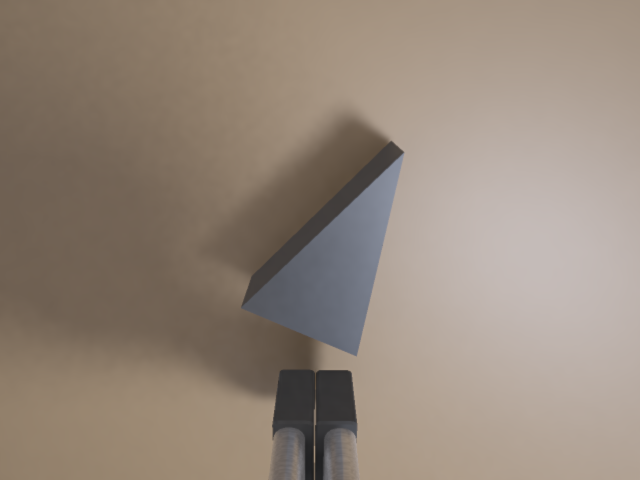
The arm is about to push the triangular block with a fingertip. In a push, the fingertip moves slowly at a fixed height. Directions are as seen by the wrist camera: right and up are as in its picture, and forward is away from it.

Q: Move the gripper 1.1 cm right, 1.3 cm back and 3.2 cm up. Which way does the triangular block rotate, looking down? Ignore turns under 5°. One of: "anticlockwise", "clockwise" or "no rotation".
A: anticlockwise

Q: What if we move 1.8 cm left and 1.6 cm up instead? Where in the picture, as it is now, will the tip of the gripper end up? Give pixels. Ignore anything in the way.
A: [251, 349]
